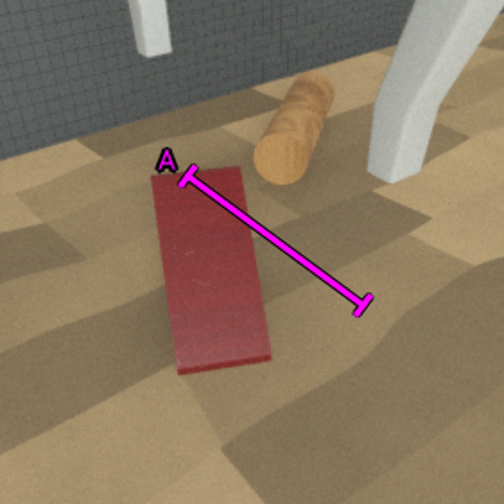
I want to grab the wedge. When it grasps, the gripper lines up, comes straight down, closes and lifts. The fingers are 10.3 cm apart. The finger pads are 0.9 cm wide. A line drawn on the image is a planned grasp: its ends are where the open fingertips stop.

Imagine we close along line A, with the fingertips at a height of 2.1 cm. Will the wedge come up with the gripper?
No
